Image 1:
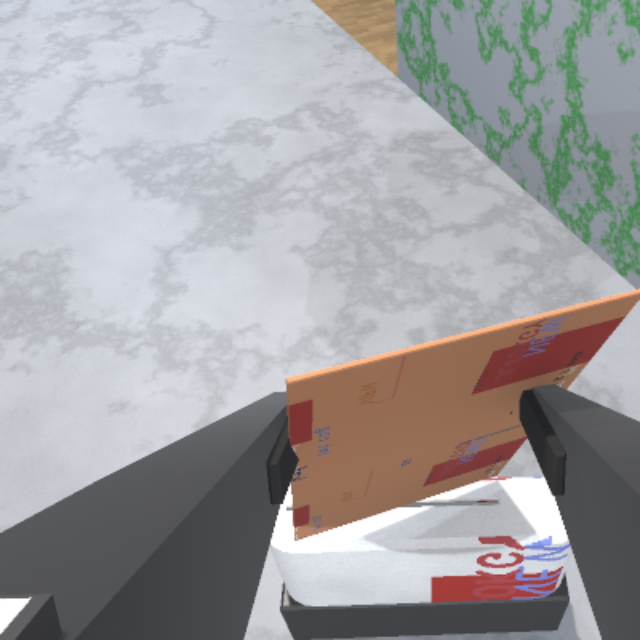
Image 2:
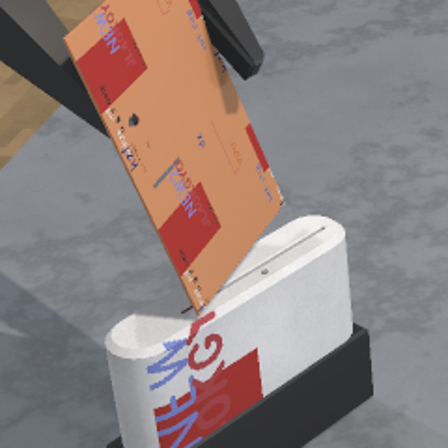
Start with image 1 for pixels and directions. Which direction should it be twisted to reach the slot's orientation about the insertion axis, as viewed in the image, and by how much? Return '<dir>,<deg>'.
clockwise,20

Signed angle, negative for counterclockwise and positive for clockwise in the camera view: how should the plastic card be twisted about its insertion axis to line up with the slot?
20°

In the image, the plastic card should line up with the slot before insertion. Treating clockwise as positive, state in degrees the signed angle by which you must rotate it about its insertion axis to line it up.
+20°

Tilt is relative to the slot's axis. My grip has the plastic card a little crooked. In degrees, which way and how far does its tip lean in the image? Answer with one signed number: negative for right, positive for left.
8°

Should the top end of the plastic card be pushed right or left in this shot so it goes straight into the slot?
Left.

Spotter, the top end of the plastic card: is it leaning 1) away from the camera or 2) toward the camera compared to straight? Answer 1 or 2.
2

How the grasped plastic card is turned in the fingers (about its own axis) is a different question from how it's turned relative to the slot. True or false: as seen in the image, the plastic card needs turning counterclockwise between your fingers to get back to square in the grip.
False

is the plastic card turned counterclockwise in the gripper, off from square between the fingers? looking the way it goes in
yes

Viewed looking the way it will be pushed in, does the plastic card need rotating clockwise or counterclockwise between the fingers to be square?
clockwise

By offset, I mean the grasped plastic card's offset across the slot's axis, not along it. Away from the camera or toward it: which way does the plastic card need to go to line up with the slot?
away

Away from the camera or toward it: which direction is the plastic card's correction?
Away from the camera.

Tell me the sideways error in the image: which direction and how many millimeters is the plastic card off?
Right, 1.9 mm

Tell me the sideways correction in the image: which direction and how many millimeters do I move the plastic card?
Left, 1.9 mm
